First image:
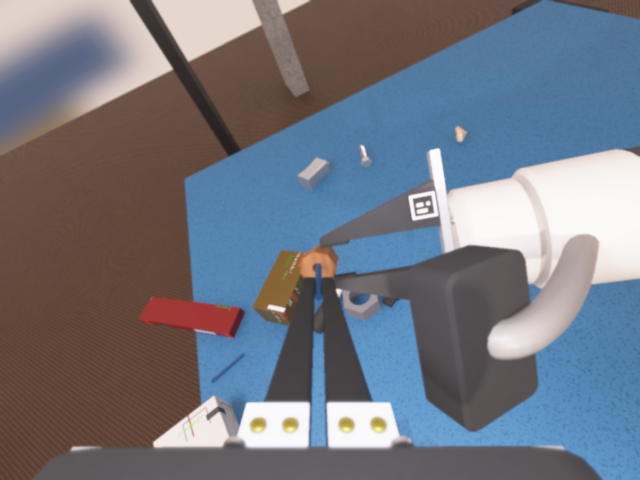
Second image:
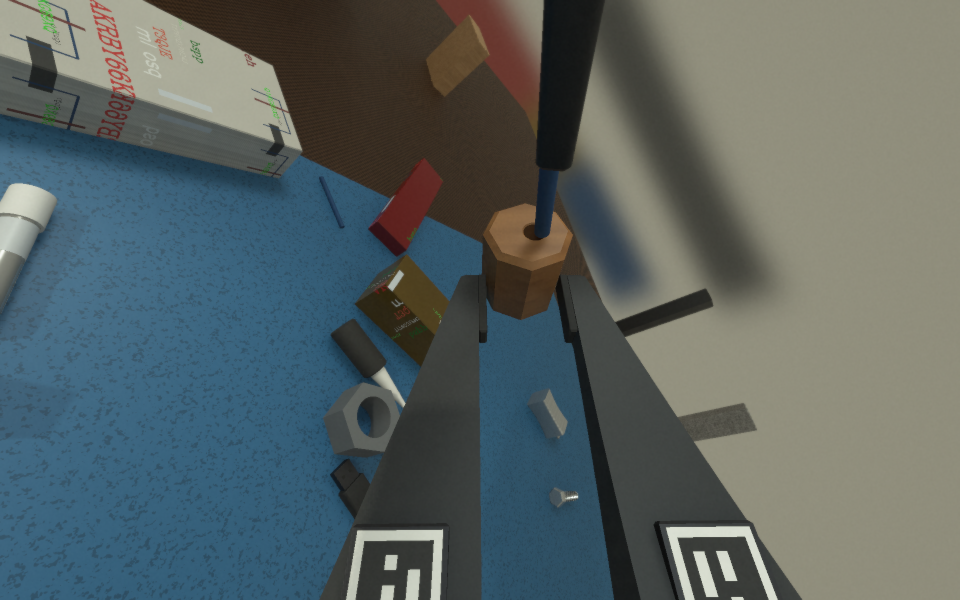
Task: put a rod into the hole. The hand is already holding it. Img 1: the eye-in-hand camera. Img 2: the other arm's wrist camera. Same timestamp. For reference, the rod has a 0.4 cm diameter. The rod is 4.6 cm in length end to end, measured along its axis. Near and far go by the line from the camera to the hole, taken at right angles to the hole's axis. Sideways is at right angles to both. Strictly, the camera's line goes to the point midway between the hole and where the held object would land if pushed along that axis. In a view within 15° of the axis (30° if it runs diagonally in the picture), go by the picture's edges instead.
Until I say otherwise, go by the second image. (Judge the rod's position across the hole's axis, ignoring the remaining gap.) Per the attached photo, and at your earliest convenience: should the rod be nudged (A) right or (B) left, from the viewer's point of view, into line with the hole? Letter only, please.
B
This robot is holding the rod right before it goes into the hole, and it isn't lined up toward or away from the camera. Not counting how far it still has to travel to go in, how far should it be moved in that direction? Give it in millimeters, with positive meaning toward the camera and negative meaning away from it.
-1.0 mm
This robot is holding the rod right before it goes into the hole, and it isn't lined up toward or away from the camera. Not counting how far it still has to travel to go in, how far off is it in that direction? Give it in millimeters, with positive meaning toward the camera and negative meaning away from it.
+1.0 mm
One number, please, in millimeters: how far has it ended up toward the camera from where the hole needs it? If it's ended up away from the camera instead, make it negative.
+1.0 mm
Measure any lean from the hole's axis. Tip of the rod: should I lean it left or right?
Left.
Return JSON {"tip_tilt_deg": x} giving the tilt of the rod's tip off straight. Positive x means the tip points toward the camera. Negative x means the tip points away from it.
{"tip_tilt_deg": -8.5}
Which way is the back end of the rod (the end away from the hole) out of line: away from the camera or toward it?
Toward it
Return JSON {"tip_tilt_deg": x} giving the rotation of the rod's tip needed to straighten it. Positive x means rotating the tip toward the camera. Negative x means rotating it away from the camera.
{"tip_tilt_deg": 8.5}
